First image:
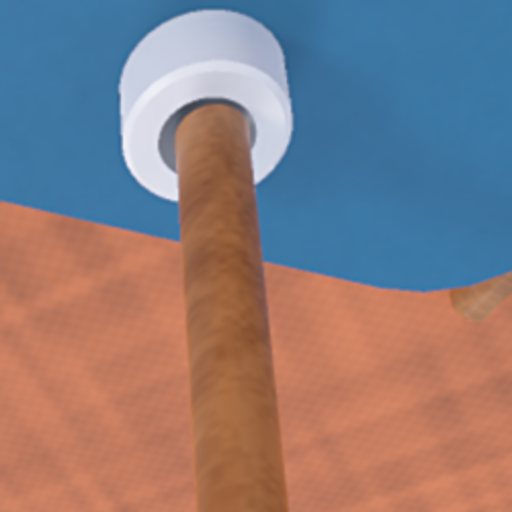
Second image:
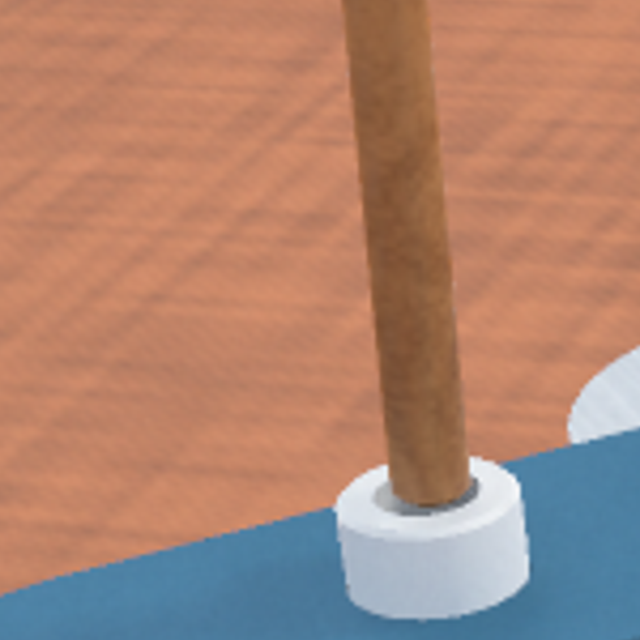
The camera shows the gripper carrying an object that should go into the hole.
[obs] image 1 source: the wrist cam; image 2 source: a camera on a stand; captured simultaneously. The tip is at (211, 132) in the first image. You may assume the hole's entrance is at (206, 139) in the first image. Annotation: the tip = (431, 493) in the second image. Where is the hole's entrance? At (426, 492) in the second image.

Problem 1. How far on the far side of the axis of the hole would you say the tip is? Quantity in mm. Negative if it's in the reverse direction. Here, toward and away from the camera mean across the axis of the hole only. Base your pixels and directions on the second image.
-0.7
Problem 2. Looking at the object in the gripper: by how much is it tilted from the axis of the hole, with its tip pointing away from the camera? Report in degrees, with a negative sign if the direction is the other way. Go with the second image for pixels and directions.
1
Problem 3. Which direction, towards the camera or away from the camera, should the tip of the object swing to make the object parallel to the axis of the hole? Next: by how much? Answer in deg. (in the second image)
1° towards
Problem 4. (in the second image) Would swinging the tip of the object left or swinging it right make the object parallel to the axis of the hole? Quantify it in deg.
2° right
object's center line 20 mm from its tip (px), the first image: (230, 361)
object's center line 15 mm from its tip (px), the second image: (407, 241)
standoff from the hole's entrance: 0.2 mm
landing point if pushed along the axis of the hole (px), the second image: (431, 496)
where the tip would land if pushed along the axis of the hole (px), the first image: (211, 129)
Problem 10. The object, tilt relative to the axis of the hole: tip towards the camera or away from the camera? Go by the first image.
away
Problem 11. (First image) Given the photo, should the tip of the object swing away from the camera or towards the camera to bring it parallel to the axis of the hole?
towards
